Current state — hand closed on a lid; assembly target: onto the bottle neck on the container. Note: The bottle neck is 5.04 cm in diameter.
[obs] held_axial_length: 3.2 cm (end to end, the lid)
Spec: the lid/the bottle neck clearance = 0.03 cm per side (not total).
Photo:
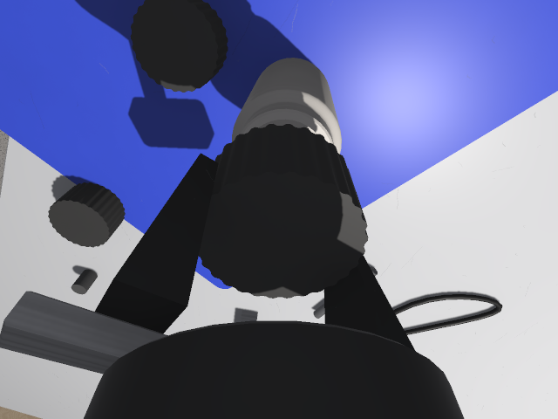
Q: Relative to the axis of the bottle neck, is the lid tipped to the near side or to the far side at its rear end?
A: far side
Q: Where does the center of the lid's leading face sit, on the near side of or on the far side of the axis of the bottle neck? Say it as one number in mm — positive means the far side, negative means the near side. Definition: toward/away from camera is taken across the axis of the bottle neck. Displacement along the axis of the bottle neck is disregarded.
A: -3.7
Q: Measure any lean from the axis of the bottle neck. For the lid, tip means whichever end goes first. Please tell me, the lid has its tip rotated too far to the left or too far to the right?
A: Too far to the left.
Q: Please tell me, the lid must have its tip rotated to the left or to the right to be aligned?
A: To the right.
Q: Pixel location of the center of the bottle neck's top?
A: (284, 159)
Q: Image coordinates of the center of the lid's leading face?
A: (279, 190)
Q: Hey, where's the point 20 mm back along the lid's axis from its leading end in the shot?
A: (280, 222)
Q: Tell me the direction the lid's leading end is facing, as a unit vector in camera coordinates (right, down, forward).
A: [0.00, -0.62, 0.78]
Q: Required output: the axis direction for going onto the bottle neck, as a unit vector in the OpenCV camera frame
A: [0.07, -0.57, 0.82]
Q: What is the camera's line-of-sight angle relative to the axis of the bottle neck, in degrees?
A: 26
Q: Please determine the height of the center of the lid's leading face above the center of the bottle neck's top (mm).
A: 35.2
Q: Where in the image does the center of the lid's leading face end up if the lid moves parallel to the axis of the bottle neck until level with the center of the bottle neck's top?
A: (284, 153)
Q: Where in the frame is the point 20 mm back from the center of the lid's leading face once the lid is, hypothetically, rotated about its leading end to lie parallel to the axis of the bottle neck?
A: (276, 219)
